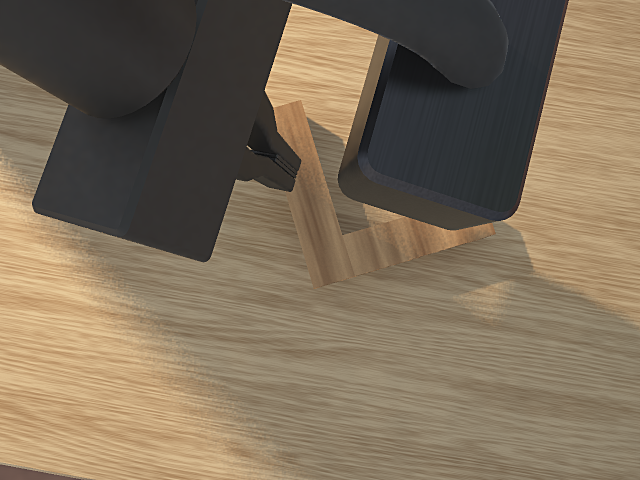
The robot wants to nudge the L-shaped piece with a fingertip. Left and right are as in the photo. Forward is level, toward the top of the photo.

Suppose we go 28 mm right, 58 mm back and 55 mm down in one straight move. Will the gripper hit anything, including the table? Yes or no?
Yes
